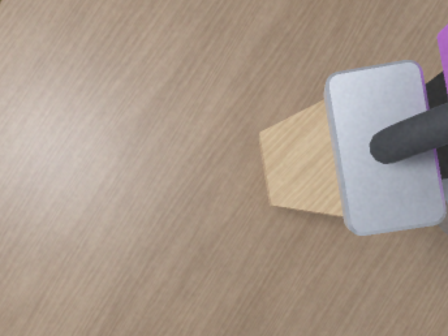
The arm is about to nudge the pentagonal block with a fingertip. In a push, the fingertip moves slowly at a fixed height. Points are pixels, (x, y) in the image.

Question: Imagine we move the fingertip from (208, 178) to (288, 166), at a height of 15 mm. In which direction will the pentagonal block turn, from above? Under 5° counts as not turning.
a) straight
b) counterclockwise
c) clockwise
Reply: a
